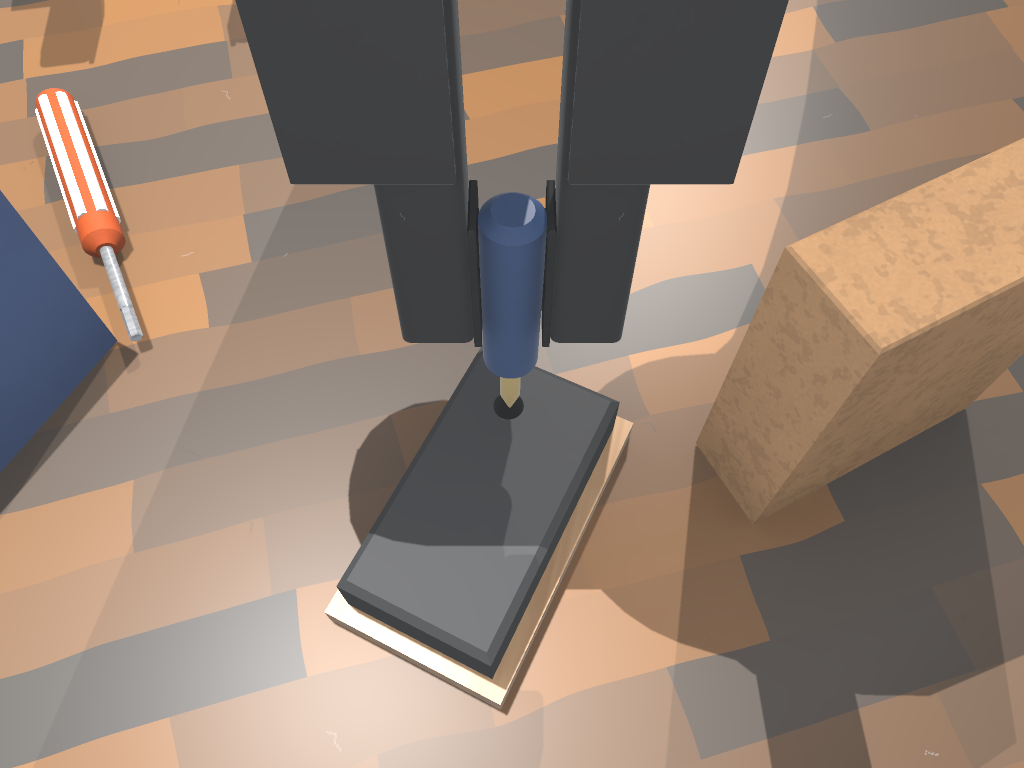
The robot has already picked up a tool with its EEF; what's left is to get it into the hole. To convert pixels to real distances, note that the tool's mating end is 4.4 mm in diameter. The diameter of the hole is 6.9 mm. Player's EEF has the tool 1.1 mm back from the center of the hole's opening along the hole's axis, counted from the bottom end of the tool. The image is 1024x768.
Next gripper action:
It's lined up and straight, so push it straight in.
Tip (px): (509, 406)
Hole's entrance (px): (508, 405)
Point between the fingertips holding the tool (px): (511, 322)
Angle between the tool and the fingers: 4°
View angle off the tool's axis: 28°
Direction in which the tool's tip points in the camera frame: [-0.01, 0.49, 0.87]
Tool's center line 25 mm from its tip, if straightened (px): (509, 346)
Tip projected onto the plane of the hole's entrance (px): (509, 408)
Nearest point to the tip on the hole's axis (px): (508, 403)
